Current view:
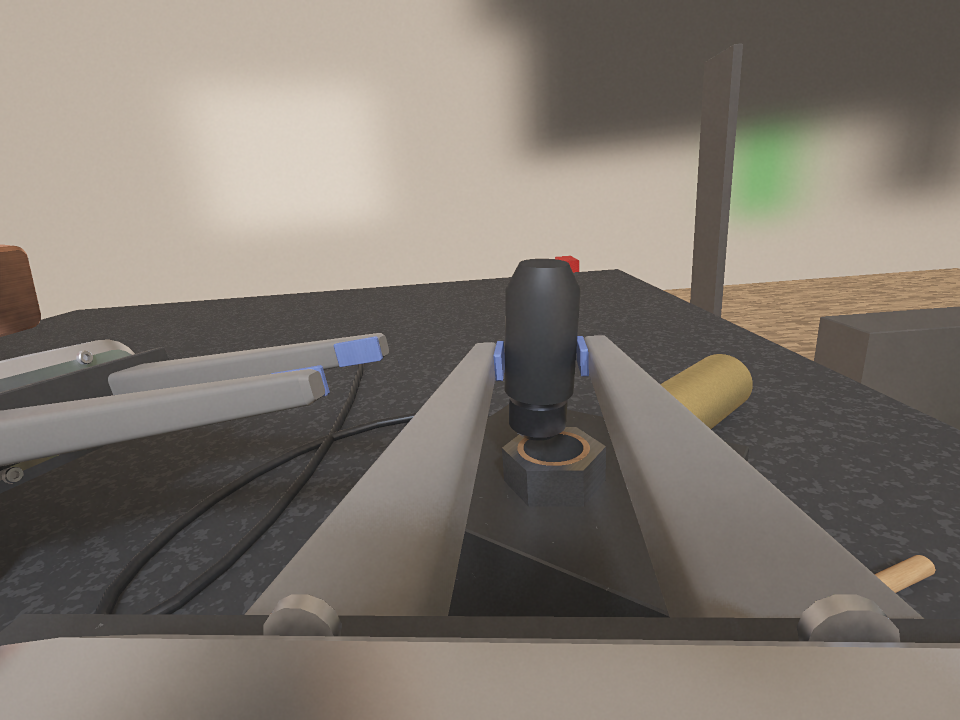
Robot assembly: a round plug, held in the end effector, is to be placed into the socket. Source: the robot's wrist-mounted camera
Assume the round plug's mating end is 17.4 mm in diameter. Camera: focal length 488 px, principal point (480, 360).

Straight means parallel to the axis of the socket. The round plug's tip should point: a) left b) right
b
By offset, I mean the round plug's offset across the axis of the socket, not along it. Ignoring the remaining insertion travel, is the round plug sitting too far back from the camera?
Yes.
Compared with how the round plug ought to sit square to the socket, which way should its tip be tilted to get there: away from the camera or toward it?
Toward it
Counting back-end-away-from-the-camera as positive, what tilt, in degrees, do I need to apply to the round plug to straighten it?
4 degrees
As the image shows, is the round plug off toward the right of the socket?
No
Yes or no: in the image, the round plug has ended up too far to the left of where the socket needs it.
Yes
